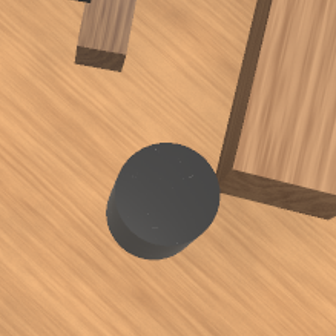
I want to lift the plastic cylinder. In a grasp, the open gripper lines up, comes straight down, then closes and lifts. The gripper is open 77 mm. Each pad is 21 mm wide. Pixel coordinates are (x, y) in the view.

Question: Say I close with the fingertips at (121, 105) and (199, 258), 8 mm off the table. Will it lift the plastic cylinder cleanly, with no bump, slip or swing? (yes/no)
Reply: yes
